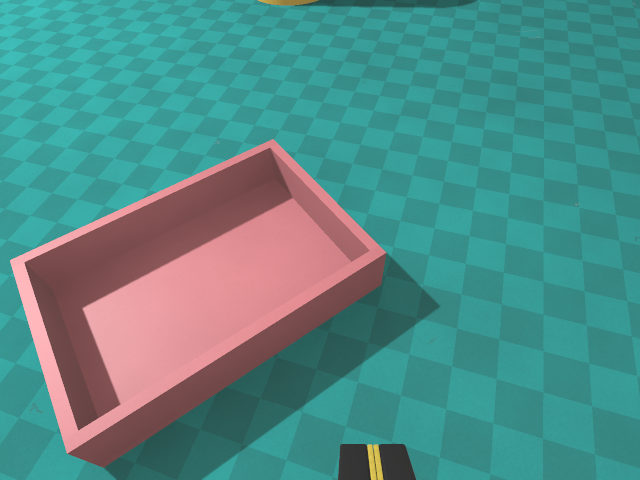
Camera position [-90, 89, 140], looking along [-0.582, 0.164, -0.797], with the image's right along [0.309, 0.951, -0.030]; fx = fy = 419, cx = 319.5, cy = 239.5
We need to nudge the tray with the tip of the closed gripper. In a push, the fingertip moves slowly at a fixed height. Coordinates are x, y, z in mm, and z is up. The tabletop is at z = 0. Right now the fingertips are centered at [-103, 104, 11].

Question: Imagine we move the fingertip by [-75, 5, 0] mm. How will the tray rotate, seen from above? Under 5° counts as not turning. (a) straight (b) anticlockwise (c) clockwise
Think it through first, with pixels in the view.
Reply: The push goes from [372, 477] to [308, 256].
In the view, it goes mostly up.
The center of mass is at [206, 278]. Projected to the push's height, it's at [203, 273].
The push's line passes right of the center of mass.
Pushing up, right of the center of mass, turns it counterclockwise.
Answer: b

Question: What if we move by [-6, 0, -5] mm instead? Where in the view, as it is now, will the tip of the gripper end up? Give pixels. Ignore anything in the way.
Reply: [362, 457]
